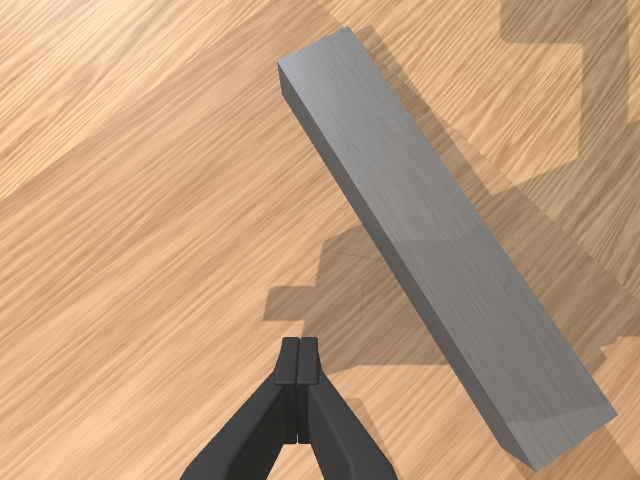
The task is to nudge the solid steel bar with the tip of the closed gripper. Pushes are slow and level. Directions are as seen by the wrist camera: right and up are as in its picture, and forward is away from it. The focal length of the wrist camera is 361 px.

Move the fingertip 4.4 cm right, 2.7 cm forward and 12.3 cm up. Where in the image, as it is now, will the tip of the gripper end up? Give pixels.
(397, 78)

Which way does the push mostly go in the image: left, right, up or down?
up

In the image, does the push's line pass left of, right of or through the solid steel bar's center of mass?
Left of it

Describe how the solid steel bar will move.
It slides, and turns clockwise by about 25° (seen from above).
